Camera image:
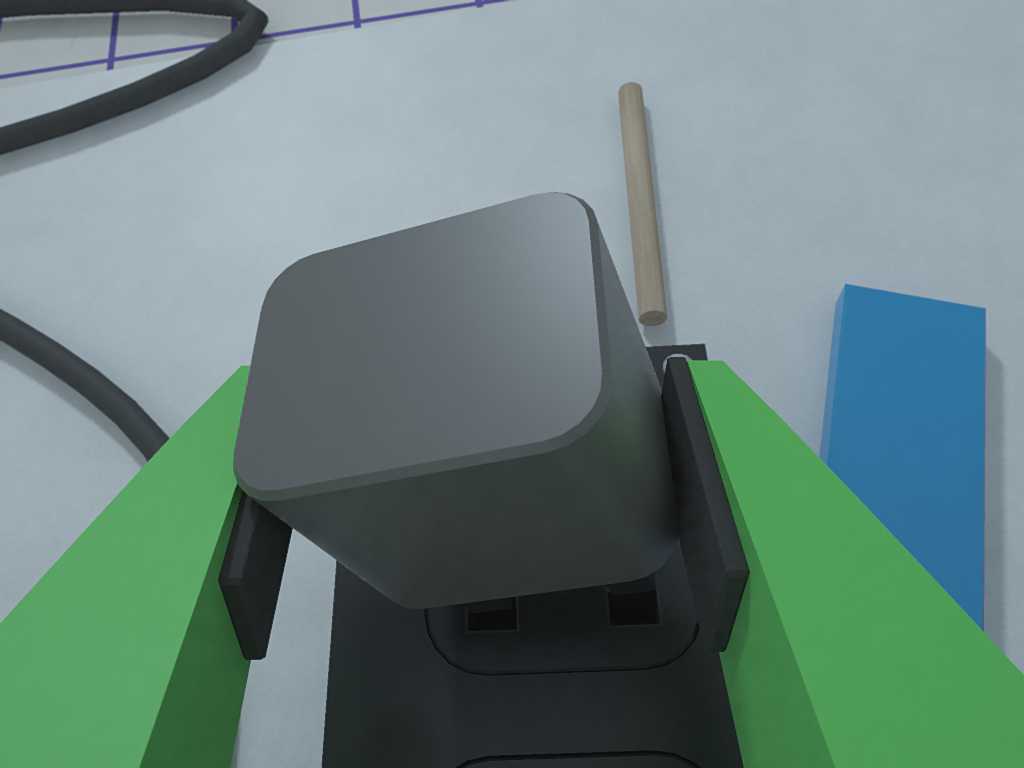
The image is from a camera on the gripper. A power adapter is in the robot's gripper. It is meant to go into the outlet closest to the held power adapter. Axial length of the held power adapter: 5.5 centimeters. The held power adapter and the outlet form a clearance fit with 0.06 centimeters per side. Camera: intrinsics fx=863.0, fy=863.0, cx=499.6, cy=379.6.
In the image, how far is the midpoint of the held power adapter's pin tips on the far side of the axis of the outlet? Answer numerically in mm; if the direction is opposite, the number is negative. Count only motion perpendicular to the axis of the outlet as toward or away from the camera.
1.4
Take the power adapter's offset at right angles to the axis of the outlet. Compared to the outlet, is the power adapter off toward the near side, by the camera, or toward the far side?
Toward the far side, 1.4 mm.
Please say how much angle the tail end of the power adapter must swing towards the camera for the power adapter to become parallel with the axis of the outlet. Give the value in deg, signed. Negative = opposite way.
4
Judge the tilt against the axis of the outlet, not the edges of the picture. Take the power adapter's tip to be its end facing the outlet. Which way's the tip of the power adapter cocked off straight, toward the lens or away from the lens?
Toward
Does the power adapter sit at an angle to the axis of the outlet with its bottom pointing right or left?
Right
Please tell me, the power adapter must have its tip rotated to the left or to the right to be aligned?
To the left.
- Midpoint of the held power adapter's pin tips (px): (559, 531)
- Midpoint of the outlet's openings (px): (559, 550)
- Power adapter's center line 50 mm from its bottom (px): (429, 357)
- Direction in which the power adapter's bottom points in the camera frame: [0.34, 0.52, 0.78]
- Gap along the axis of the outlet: 5.3 mm
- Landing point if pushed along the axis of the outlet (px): (559, 542)
